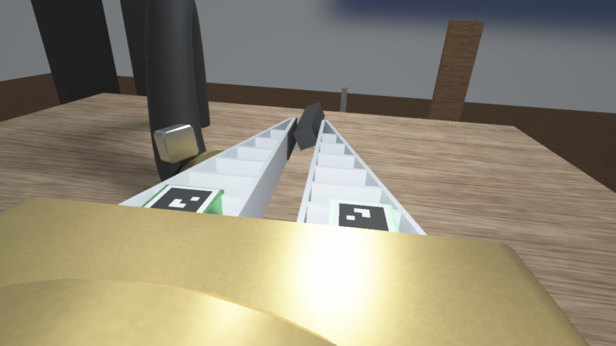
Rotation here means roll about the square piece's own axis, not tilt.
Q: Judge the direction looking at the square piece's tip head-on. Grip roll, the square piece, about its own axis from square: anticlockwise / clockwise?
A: clockwise
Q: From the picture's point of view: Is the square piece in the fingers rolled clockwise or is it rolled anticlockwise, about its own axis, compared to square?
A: anticlockwise
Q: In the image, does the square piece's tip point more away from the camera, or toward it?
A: away
